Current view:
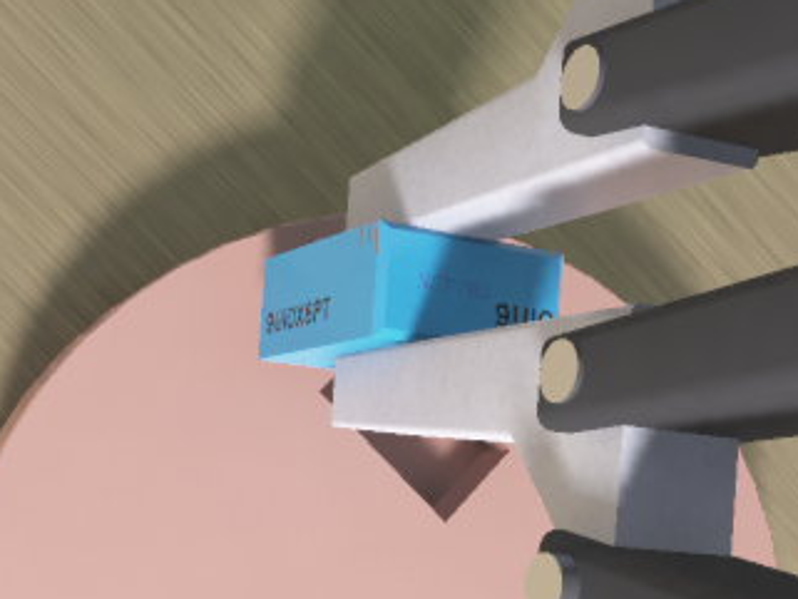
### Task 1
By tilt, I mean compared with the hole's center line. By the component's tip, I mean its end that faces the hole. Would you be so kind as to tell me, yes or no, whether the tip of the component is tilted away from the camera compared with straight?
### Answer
No

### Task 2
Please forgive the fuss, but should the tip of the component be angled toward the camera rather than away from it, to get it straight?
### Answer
No

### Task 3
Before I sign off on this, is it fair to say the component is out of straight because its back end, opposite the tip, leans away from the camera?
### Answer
Yes

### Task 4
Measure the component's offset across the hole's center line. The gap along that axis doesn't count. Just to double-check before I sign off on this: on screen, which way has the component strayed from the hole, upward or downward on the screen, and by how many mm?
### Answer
Upward, 12.5 mm

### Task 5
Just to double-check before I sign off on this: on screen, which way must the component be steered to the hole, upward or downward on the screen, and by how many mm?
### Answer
Downward, 12.5 mm

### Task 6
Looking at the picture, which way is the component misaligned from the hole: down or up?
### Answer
Up

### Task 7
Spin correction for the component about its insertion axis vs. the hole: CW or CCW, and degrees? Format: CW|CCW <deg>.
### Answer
CW 39.4

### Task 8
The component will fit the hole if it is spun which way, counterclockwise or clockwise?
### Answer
clockwise

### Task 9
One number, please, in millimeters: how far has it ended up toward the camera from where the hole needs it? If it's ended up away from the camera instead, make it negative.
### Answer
+8.5 mm

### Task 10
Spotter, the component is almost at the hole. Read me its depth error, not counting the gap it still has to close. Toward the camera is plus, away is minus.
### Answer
+8.5 mm
